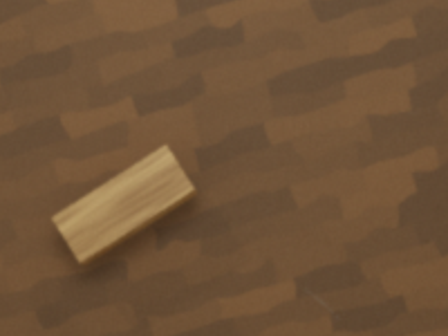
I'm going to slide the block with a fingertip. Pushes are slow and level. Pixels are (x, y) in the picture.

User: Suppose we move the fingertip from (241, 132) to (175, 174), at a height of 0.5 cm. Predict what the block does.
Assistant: It slides along with almost no turn.
